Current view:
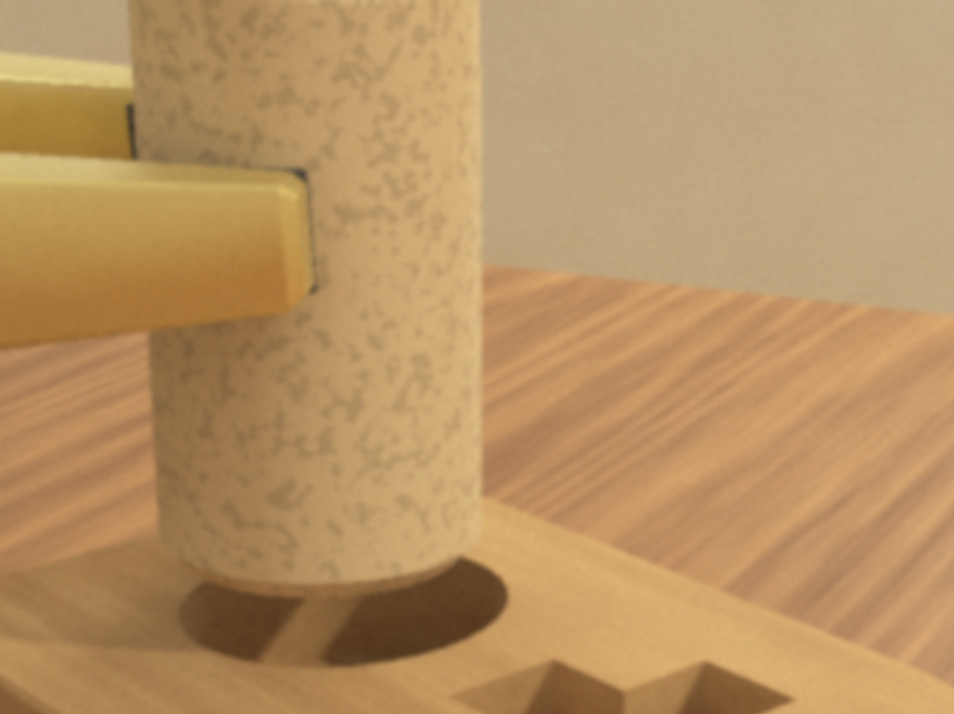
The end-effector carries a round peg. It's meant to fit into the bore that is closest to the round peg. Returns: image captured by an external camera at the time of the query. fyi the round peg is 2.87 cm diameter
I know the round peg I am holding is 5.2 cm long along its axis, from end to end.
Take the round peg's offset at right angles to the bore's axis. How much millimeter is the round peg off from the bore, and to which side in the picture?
1.6 mm to the left
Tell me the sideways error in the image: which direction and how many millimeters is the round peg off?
Left, 1.6 mm
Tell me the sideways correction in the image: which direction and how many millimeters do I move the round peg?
Right, 1.6 mm
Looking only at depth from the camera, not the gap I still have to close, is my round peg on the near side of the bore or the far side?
It's on the far side.
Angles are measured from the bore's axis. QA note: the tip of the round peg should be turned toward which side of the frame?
Right
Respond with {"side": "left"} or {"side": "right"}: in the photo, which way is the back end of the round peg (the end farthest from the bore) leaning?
{"side": "right"}
